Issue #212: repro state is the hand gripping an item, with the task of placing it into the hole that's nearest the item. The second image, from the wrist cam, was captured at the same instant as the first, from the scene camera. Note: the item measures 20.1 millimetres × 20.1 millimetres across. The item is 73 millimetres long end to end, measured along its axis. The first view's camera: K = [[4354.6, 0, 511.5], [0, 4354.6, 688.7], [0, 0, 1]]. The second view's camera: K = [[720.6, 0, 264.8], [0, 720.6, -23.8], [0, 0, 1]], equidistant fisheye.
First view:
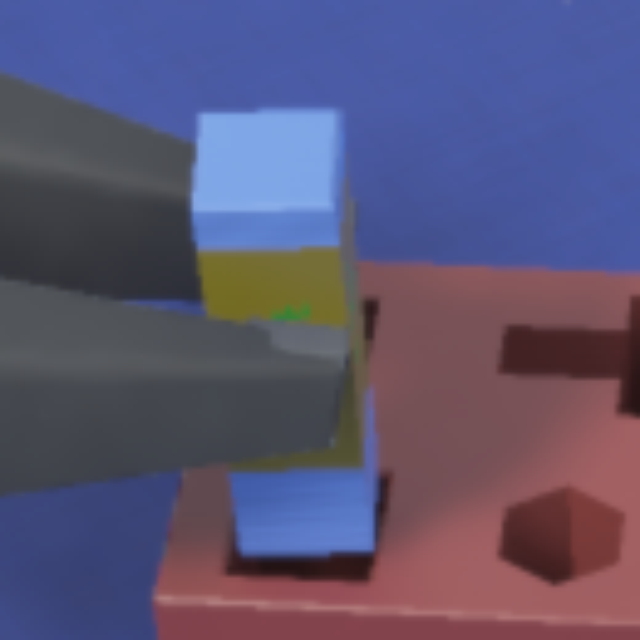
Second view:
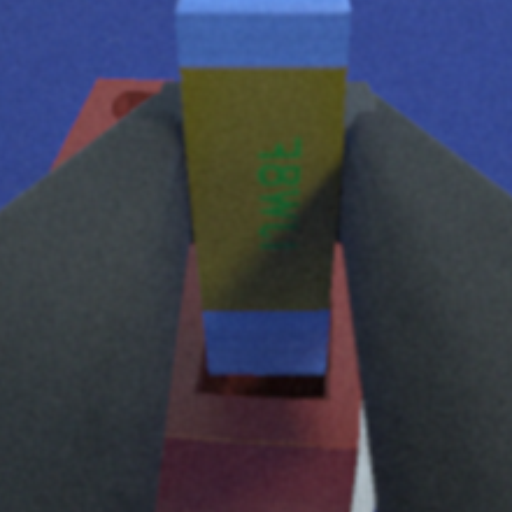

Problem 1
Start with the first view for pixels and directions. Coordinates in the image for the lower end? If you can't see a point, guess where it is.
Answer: (310, 507)
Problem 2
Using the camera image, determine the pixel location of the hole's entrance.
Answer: (307, 522)
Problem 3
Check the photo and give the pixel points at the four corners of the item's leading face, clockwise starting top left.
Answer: (253, 464), (372, 461), (368, 551), (246, 553)
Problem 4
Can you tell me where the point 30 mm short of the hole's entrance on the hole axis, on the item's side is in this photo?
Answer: (291, 382)
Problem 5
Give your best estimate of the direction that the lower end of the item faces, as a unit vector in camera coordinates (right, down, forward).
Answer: [0.05, 0.64, 0.77]
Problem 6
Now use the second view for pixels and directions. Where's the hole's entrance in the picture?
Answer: (267, 346)
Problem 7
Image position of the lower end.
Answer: (267, 332)
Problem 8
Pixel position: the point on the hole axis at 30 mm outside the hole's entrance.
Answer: (259, 238)
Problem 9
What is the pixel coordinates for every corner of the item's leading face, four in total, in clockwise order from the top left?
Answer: (219, 295), (314, 294), (319, 372), (214, 372)
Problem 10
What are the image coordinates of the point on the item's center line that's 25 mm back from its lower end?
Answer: (266, 242)
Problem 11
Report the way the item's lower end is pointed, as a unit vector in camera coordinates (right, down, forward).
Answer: [0.01, 0.91, 0.42]
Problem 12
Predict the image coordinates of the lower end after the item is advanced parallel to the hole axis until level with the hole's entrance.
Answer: (267, 343)
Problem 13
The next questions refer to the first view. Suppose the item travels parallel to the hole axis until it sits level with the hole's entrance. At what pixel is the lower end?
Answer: (312, 523)
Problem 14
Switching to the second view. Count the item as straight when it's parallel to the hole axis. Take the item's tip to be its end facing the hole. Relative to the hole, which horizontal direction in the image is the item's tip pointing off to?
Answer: Left
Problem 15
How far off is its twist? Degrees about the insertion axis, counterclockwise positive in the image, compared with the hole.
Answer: +5.3
